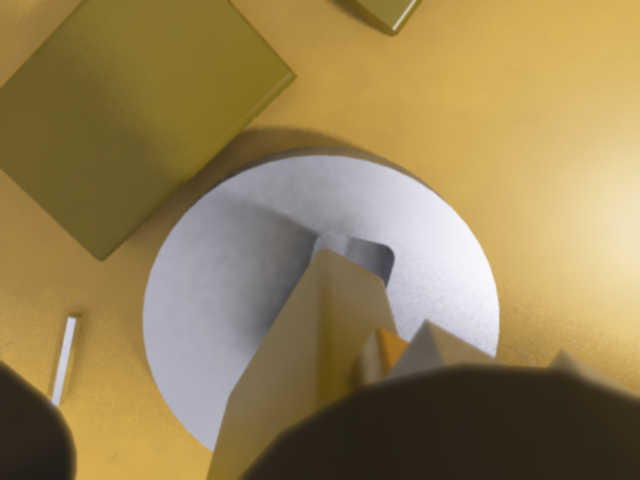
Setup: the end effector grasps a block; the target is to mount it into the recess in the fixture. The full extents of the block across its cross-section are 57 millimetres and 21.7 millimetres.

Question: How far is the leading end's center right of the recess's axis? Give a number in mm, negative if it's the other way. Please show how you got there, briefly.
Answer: Leading end at (304, 343), recess at (334, 327)
Gap along the axis ≈ 19.6 mm
Pushed straight in, it lands at (305, 317)
Its miss has a component of 28.9 px left
Scale that way ≈ 3.11 px/mm
Offset = 28.9 / 3.11 = 9.3 mm
Answer: -9.3
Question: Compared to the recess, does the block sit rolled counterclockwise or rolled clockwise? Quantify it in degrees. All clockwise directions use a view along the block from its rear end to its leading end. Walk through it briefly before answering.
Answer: Across its leading end, its midline runs from (271, 325) to (336, 360)
Matched to the recess, that would run from (267, 335) to (340, 351)
So it's rolled about 17° clockwise
Answer: Clockwise, 17 deg
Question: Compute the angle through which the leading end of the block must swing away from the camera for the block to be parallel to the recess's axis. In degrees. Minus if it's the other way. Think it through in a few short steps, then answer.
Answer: If it were straight, the block would be seen about 25° from end-on
It's seen about 25° from end-on
Its rear end leans 25 - 25 = 0°
Answer: 0
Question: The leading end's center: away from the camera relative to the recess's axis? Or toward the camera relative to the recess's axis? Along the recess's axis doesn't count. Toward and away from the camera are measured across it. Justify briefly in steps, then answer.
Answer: Leading end at (304, 343), recess at (334, 327)
Gap along the axis ≈ 19.6 mm
Pushed straight in, it lands at (305, 317)
Its miss has a component of 9.5 px toward the camera
Scale that way ≈ 2.89 px/mm
Offset = 9.5 / 2.89 = 3.3 mm
Answer: Toward
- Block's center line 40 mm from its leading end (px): (300, 416)
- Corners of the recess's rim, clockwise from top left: (318, 228), (398, 247), (349, 417), (274, 400)
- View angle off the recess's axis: 23 deg
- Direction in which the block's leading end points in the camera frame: [0.00, -0.27, 0.96]
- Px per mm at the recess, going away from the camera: 2.9
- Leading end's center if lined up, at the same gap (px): (336, 353)
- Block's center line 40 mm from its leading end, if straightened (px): (300, 416)
